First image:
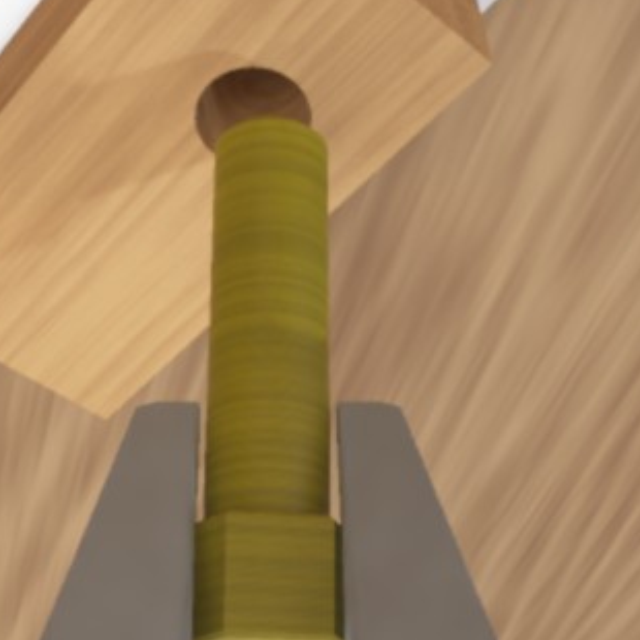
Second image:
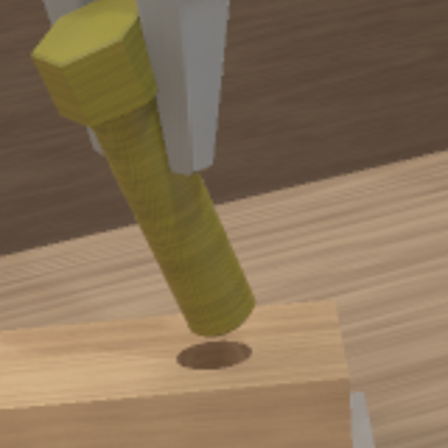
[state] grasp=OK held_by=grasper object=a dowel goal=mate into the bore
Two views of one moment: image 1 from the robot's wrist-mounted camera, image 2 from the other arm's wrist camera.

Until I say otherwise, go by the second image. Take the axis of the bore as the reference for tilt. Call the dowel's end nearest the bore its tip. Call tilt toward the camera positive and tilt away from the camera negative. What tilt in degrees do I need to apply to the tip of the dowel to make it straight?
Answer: +13.3°
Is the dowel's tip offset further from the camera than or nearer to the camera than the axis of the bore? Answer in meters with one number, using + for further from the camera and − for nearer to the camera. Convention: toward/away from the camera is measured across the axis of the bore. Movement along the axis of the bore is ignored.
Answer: -0.0009
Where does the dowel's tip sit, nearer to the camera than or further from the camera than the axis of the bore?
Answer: nearer
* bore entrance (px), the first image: (253, 118)
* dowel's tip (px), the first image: (271, 143)
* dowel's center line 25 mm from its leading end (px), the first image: (269, 327)
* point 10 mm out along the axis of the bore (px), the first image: (252, 164)
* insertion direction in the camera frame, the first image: [0.00, -0.72, 0.70]
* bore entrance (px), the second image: (213, 355)
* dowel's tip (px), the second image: (224, 317)
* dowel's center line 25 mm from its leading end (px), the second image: (174, 211)
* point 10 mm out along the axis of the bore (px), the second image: (209, 305)
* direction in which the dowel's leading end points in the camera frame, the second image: [0.42, 0.65, 0.63]
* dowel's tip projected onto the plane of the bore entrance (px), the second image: (227, 355)
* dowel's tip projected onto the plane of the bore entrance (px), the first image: (271, 108)
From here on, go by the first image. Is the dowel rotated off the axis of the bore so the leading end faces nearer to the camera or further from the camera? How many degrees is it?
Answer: 21.6 degrees nearer
